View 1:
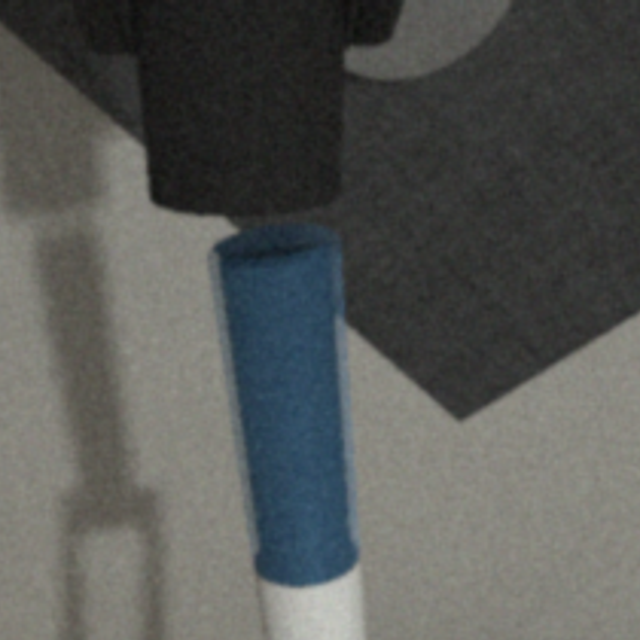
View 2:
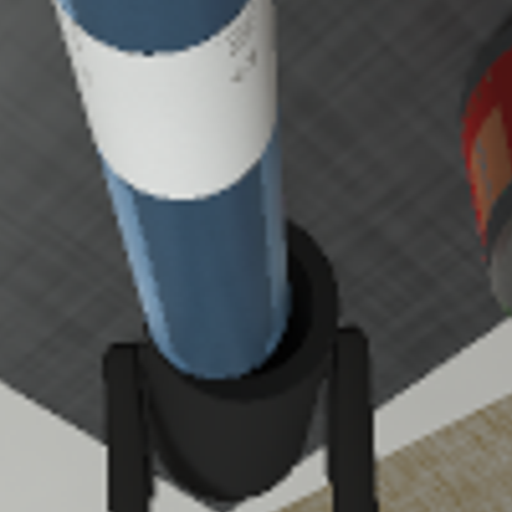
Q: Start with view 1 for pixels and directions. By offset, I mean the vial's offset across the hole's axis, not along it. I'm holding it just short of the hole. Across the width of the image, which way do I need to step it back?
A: To the left.
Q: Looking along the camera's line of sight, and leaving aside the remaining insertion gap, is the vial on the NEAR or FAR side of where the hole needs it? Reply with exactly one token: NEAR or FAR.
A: NEAR
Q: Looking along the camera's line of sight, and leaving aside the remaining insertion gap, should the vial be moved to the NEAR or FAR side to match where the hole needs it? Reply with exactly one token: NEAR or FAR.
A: FAR
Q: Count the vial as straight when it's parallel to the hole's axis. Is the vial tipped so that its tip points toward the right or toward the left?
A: Its tip points toward the left.
